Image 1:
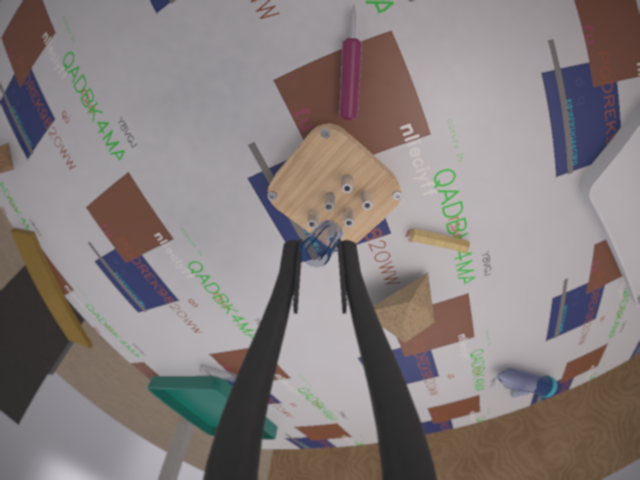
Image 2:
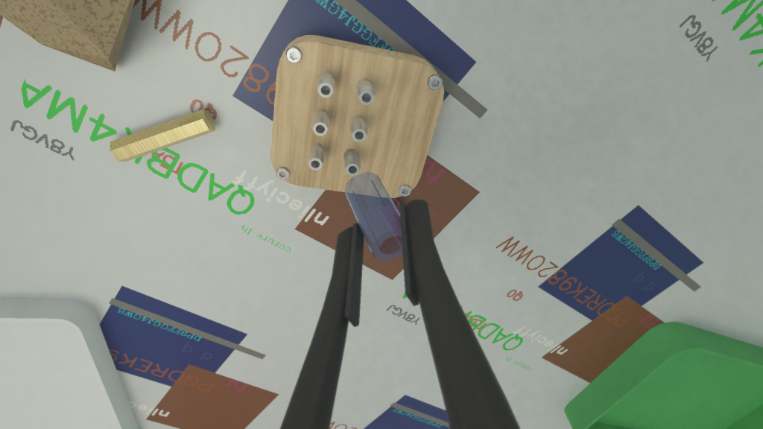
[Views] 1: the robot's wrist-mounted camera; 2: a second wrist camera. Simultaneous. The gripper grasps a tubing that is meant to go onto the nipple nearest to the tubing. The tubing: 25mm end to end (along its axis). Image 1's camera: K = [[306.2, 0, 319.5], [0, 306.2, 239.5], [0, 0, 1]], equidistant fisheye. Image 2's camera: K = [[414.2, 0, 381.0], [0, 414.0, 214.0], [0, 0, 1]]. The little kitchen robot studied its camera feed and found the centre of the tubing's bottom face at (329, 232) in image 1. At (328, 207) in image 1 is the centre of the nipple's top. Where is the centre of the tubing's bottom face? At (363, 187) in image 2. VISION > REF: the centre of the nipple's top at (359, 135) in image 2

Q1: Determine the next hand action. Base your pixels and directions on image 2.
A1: Tilt the tubing's back end 14 deg to the left and 11 deg nearer to the camera, pivoting on its leading end. Shift the tubing 0.6 mm to the right and 3.9 mm nearer to the camera. Then push it straight on.
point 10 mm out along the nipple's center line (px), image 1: (327, 216)
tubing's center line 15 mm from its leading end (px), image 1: (321, 243)
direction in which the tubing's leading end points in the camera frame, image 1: [0.23, -0.29, 0.93]
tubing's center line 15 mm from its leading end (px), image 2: (379, 219)
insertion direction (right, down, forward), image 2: [-0.09, -0.56, 0.83]
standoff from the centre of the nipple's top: 30.9 mm
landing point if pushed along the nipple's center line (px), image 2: (358, 145)
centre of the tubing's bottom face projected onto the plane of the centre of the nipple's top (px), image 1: (333, 201)

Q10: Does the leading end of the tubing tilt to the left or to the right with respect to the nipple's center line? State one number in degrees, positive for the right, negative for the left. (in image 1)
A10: +10

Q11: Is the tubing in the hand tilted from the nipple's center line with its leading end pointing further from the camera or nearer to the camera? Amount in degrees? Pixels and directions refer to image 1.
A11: 15 deg further

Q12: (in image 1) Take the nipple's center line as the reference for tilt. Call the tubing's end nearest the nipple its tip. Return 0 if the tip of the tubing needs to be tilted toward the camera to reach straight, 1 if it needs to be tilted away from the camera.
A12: 0
